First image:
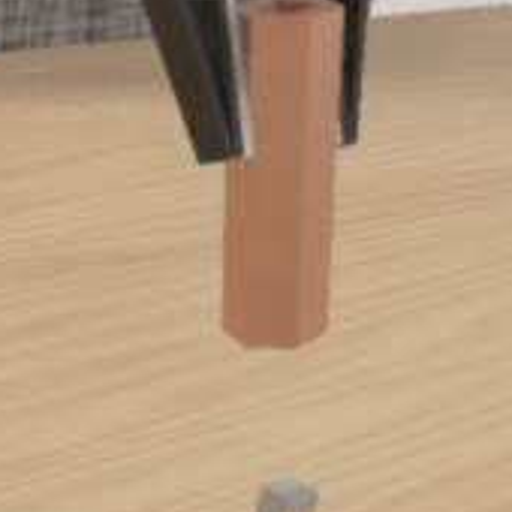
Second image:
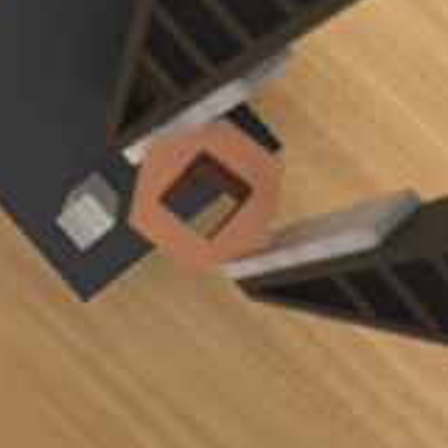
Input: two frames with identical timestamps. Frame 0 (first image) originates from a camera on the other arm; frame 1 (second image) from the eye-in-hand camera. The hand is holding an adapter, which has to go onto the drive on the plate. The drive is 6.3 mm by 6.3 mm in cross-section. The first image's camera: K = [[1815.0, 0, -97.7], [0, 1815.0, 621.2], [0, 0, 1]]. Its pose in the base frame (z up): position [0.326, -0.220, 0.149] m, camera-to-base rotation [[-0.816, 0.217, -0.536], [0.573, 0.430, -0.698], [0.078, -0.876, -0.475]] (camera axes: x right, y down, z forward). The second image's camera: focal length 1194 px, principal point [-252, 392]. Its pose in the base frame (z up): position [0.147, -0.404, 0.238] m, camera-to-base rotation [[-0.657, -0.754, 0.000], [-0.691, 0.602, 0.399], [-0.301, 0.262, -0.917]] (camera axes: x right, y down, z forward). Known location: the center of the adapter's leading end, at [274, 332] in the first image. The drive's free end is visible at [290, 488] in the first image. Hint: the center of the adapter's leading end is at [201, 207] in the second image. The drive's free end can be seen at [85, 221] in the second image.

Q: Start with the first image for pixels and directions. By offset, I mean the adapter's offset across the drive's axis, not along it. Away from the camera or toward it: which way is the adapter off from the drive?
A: away
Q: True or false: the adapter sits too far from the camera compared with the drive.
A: True
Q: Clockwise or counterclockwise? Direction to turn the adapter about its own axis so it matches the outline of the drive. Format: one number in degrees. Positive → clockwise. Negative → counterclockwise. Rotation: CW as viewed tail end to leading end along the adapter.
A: +10
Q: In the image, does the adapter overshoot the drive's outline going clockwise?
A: No.
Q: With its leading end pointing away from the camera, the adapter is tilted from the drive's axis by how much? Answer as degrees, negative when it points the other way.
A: +4
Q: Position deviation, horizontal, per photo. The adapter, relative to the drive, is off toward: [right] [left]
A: Left
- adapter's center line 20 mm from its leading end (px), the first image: [278, 201]
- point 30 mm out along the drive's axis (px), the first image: [329, 291]
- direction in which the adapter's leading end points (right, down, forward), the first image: [0.07, 0.86, 0.50]
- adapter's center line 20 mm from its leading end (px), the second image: [202, 203]
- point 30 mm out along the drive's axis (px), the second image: [76, 251]
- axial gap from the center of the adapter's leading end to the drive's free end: 18.1 mm
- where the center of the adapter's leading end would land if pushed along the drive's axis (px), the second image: [195, 192]
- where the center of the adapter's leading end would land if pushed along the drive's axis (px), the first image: [253, 443]
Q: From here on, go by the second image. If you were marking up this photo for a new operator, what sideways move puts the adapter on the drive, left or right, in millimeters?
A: Left, 15.7 mm
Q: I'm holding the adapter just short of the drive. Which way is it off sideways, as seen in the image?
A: Right.
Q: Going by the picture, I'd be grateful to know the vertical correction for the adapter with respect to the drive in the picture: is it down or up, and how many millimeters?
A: Down, 5.0 mm
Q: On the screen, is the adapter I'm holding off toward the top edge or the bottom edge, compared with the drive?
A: top
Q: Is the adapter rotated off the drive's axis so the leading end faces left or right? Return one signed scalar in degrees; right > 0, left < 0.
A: +3
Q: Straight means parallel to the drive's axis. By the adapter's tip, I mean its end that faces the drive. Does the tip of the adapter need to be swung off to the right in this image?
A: No.
